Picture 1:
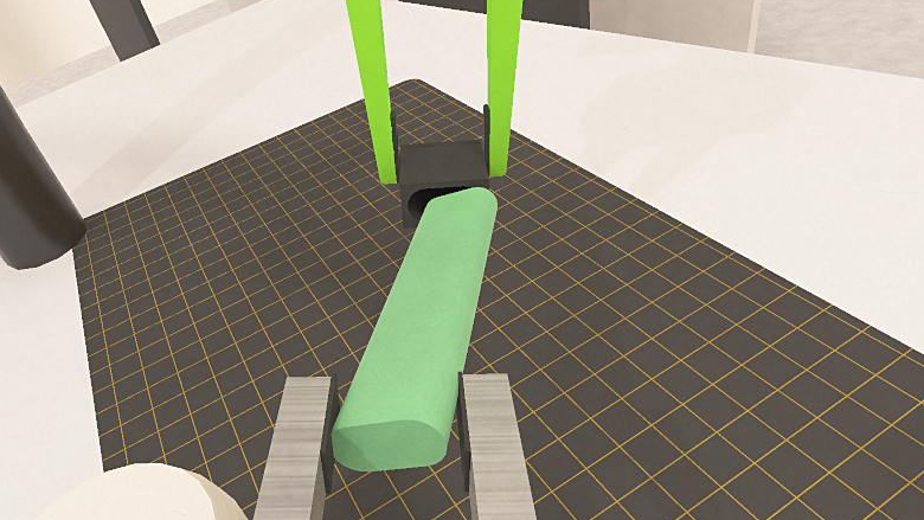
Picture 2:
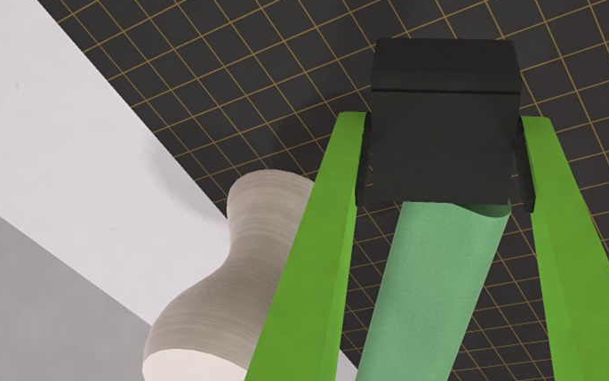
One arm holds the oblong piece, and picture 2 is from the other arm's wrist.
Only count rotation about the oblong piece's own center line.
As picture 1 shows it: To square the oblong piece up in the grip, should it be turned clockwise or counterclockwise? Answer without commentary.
clockwise
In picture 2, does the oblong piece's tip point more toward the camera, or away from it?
toward
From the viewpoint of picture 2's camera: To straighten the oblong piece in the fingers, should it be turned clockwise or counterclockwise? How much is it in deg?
20 degrees counterclockwise
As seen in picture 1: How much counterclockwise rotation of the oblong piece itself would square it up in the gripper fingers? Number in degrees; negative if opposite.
-20
